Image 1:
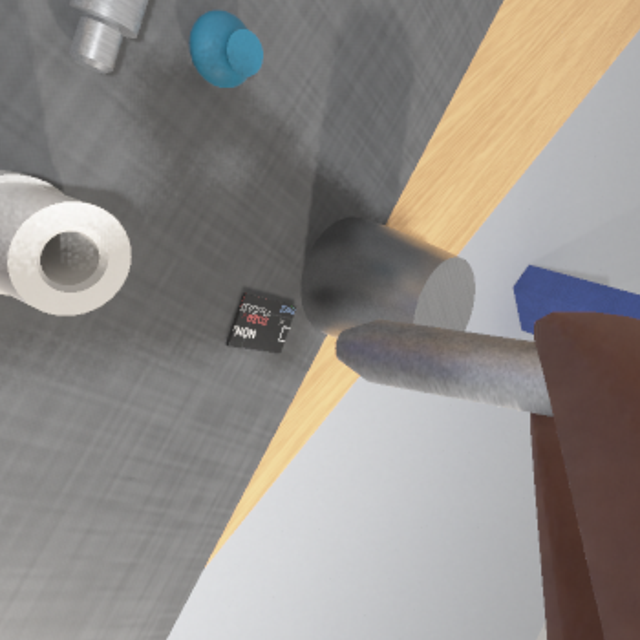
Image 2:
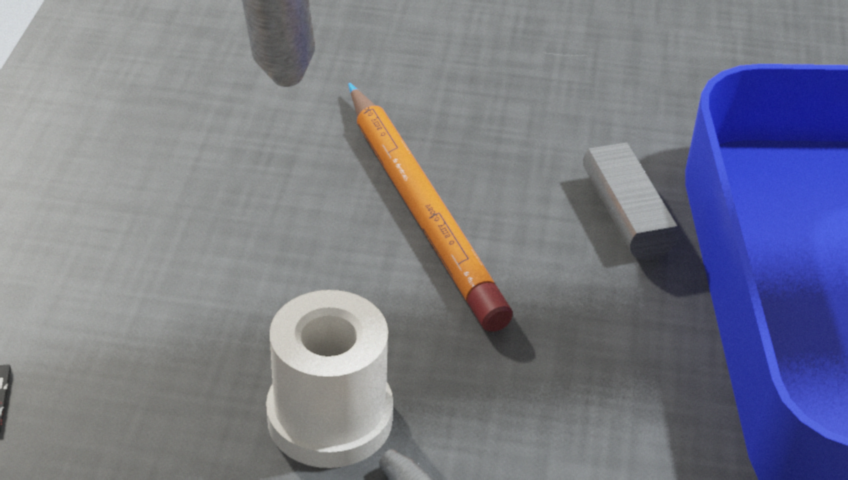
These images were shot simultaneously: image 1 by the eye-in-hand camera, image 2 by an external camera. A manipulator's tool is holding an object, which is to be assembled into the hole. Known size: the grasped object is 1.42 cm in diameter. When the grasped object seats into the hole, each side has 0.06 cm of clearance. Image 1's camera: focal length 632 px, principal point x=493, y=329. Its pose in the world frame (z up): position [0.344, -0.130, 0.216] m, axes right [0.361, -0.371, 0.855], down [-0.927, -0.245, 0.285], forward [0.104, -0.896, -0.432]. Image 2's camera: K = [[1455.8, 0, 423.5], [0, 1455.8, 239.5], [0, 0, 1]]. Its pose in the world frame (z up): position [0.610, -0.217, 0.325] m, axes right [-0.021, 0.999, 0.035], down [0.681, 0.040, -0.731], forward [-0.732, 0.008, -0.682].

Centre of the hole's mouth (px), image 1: x=74, y=259
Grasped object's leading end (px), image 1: x=344, y=345
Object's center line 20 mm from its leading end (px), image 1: x=423, y=358
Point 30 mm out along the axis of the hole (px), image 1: x=141, y=287
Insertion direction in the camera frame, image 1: [-0.86, -0.29, 0.43]
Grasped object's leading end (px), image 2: x=287, y=75
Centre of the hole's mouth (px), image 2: x=328, y=331
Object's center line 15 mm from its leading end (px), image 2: x=279, y=27
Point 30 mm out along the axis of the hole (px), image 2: x=327, y=251
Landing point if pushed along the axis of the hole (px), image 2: x=297, y=344
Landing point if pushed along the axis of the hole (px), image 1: x=109, y=252
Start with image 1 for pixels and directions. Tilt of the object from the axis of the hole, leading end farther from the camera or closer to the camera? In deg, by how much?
4° closer
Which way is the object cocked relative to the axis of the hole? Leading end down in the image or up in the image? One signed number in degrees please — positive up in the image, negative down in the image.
-10
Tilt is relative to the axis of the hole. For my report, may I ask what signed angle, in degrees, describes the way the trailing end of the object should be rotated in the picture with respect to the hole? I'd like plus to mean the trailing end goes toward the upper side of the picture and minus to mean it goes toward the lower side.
-10°
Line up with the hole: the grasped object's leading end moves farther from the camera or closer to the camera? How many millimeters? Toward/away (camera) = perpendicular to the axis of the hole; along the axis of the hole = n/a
8.0 mm closer
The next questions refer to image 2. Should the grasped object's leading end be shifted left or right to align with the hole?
Right
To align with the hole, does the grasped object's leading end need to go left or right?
Right
